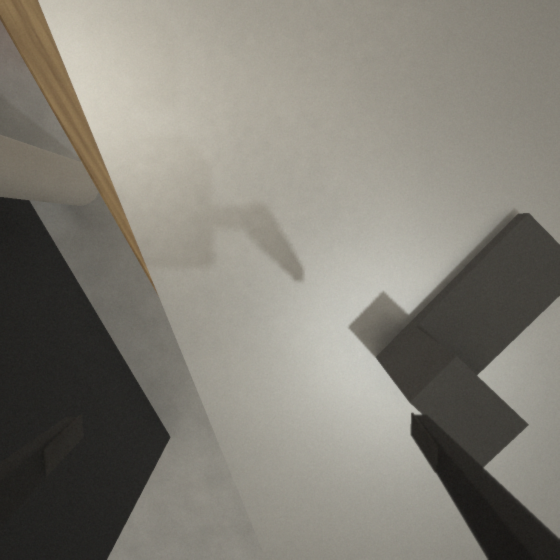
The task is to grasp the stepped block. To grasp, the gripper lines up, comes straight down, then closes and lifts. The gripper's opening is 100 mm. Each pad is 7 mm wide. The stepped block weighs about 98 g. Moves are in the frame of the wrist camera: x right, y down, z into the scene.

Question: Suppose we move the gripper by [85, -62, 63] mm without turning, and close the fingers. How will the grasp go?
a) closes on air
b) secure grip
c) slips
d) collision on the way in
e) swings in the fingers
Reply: a
